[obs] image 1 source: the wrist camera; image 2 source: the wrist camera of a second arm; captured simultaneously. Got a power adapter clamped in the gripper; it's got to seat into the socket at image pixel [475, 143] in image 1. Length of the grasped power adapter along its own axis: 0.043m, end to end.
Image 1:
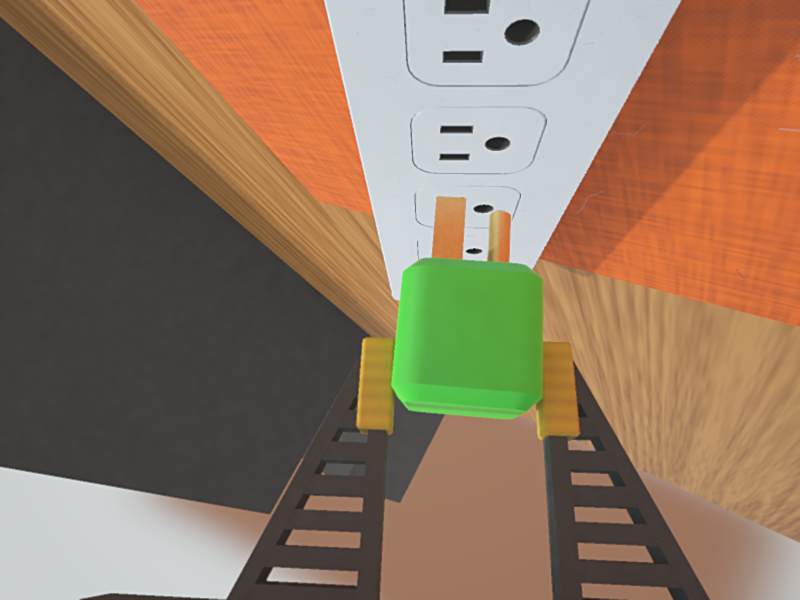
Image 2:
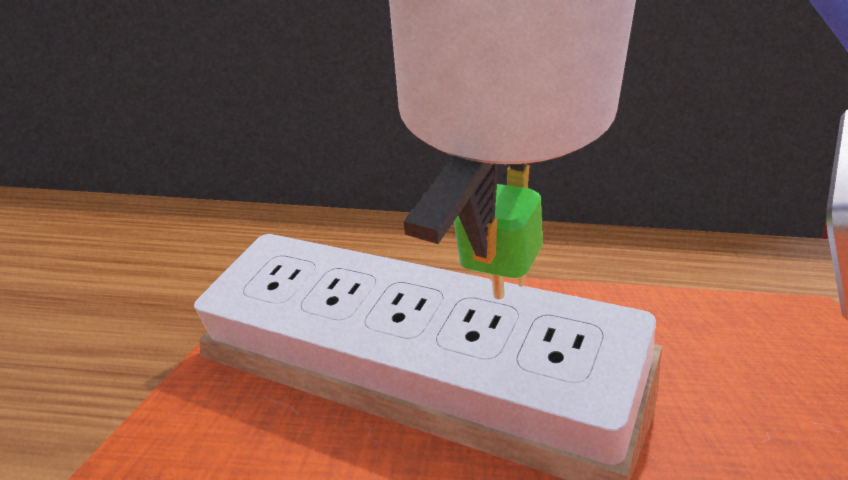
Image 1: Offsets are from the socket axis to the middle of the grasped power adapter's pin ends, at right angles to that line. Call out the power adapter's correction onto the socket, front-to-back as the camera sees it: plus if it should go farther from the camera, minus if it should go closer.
+14.9 mm
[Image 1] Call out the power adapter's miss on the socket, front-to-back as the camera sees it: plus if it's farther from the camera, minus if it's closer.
-14.9 mm
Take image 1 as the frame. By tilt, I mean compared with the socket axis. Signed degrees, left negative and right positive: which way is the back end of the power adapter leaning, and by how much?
-3°
